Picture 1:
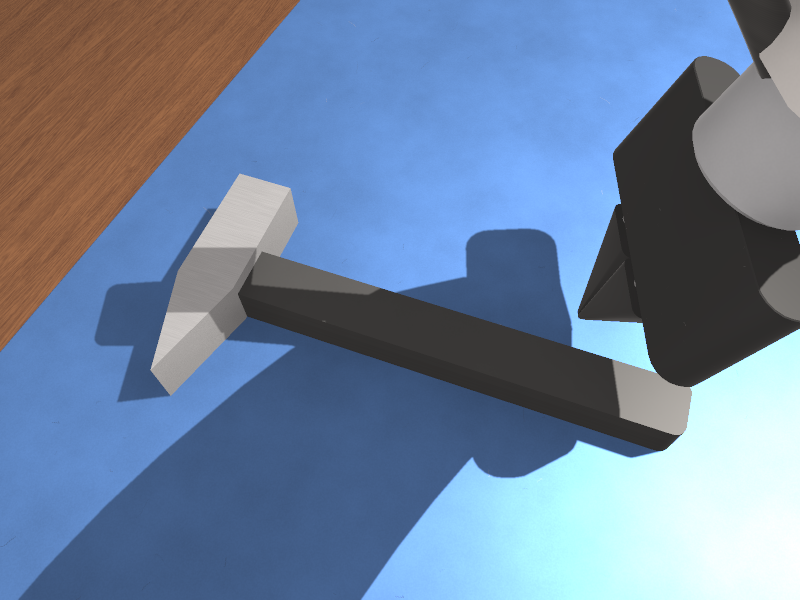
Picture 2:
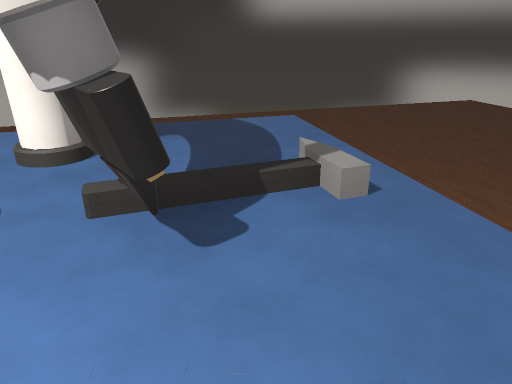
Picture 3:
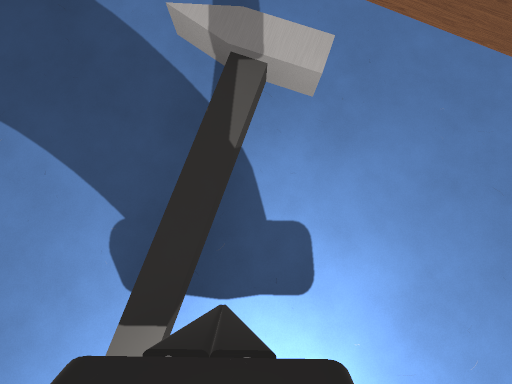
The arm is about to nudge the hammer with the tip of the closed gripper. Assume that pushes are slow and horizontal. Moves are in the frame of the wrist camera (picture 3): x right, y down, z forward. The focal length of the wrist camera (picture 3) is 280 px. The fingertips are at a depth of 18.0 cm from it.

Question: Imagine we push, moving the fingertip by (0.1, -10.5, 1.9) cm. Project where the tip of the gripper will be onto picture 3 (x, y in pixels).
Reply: (227, 148)

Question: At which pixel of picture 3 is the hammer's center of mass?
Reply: (254, 64)

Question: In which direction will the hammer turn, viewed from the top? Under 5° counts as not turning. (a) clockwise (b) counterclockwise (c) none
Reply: a
